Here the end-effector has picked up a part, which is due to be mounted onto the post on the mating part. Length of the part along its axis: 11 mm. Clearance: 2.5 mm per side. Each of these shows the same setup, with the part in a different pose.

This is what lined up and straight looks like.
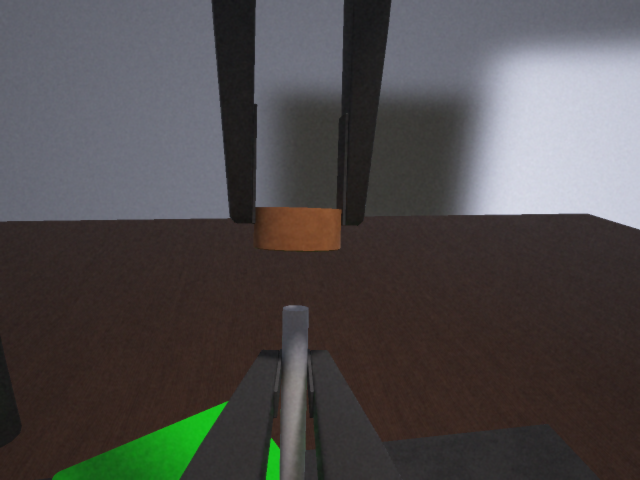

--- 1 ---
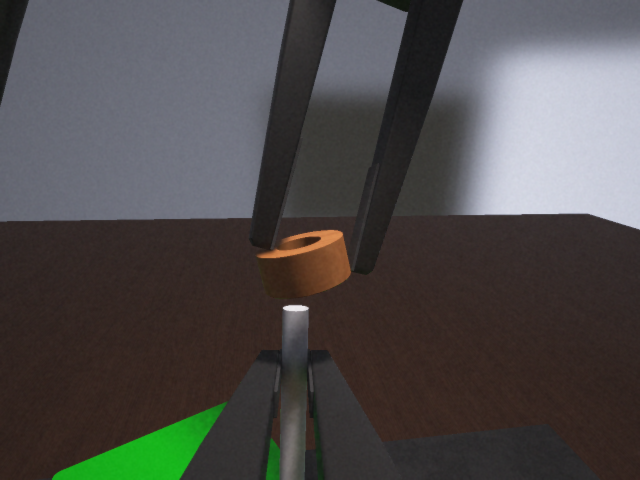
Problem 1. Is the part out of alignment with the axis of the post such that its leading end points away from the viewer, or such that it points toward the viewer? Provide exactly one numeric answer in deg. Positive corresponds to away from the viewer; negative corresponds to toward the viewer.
8.8
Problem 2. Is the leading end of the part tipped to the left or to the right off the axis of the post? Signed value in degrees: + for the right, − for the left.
14.5
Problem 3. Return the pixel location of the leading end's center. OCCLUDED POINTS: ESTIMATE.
(308, 281)
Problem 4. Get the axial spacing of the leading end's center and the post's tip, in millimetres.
8 mm

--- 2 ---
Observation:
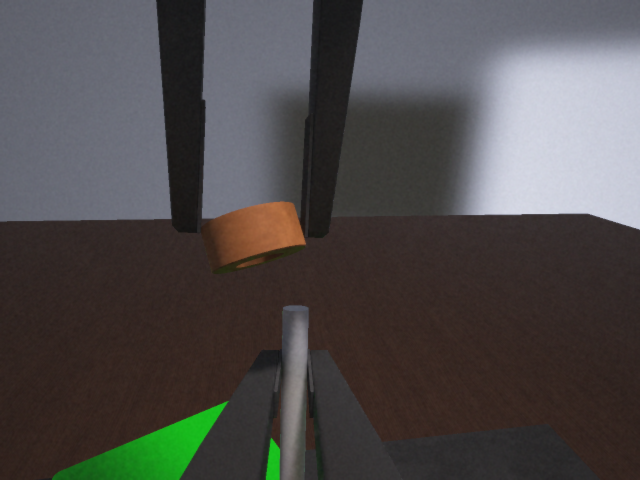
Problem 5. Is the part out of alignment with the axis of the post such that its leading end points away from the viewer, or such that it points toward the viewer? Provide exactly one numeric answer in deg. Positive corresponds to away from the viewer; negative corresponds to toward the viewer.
-11.5
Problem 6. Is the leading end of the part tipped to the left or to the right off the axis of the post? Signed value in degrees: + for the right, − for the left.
17.3
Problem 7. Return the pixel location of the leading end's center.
(260, 260)
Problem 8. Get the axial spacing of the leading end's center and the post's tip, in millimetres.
15 mm

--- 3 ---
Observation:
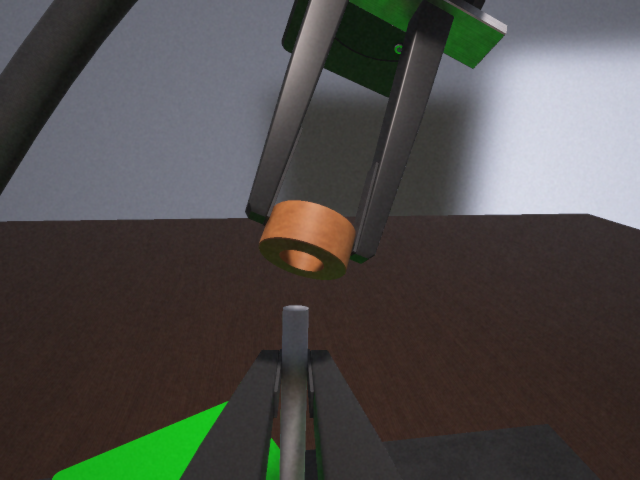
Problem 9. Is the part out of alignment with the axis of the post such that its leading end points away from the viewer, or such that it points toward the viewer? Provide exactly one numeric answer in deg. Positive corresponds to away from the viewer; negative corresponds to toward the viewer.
-28.3
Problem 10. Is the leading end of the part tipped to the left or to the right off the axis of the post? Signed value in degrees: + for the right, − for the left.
-15.4
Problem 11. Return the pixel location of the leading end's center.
(301, 261)
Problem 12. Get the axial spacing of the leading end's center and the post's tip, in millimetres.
14 mm

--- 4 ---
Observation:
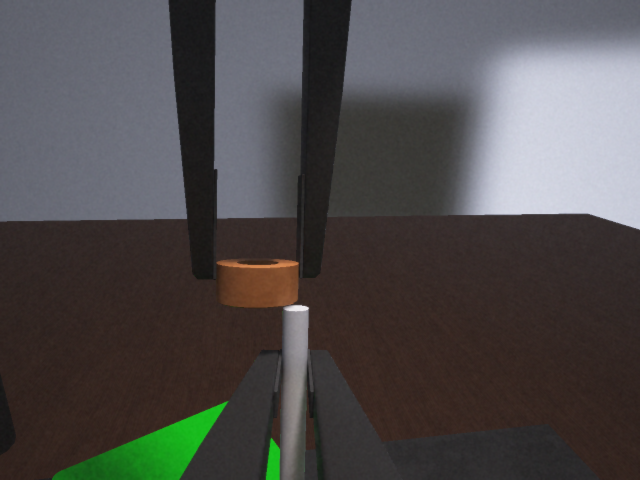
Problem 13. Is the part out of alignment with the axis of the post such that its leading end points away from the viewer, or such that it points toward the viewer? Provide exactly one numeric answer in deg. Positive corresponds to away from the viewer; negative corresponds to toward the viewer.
0.0
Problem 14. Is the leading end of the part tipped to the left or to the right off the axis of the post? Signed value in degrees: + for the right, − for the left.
0.0
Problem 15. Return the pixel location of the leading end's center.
(257, 299)
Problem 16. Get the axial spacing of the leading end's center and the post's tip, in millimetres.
1 mm

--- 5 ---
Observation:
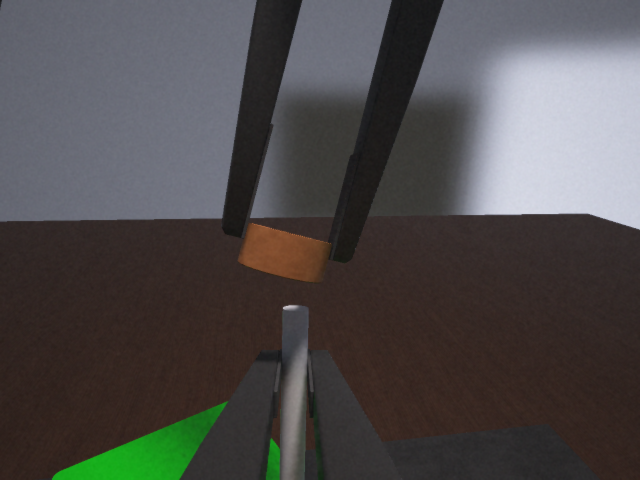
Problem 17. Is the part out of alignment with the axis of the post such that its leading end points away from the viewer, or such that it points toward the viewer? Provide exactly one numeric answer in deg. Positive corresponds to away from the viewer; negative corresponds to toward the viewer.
-1.8
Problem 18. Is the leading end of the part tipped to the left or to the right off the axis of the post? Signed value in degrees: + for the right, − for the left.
-13.2
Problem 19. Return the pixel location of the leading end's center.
(280, 271)
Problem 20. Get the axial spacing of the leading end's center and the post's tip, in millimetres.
10 mm

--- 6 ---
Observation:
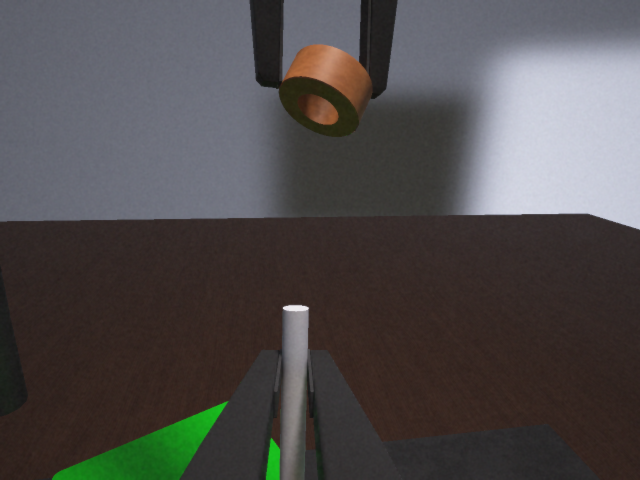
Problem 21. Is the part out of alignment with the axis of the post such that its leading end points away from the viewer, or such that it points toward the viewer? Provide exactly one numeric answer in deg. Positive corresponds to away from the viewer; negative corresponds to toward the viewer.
-19.3
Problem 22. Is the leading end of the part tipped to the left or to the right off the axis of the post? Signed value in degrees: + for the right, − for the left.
-21.9
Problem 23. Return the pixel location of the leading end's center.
(317, 110)
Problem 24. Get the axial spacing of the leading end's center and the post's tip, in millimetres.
56 mm

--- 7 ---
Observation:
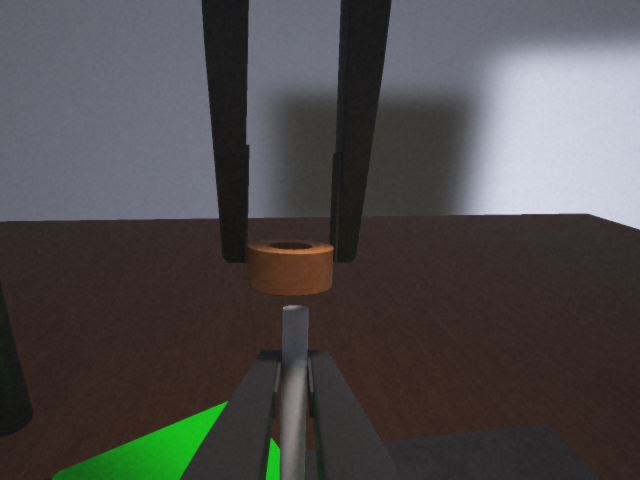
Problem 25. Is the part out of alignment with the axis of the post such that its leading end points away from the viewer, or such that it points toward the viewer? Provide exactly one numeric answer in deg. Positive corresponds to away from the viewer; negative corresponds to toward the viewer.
5.4
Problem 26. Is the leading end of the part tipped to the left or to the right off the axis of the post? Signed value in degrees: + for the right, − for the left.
-0.8
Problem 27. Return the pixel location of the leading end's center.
(289, 284)
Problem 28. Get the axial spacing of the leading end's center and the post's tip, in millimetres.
7 mm
